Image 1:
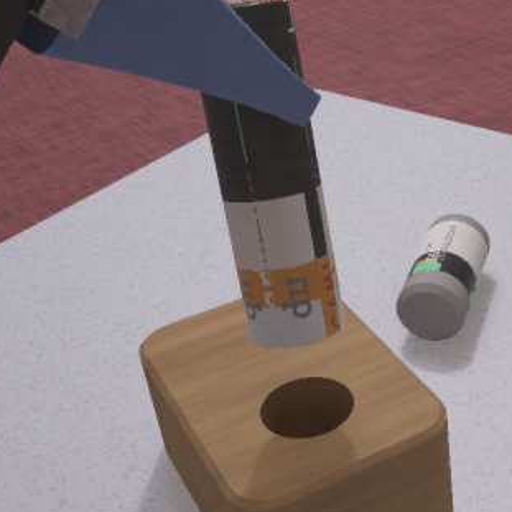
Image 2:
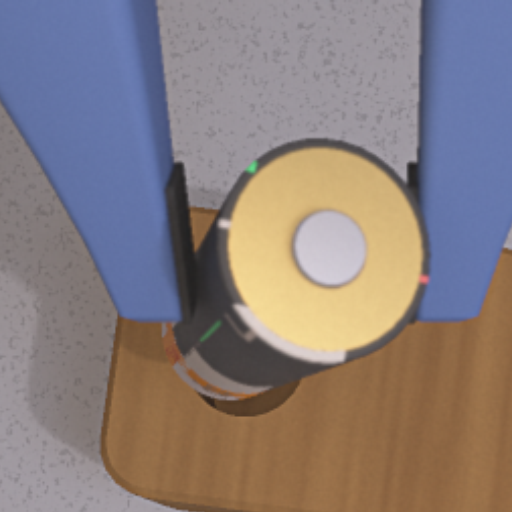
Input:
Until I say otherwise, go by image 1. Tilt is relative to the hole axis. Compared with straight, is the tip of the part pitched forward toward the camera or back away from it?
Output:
The tip is pitched forward toward the camera.

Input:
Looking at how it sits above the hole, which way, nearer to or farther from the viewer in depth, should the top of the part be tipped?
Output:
Toward the viewer

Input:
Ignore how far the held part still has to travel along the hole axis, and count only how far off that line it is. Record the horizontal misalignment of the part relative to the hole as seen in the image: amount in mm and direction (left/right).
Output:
0.8 mm right

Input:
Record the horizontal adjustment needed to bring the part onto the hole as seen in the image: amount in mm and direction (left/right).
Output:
0.8 mm left
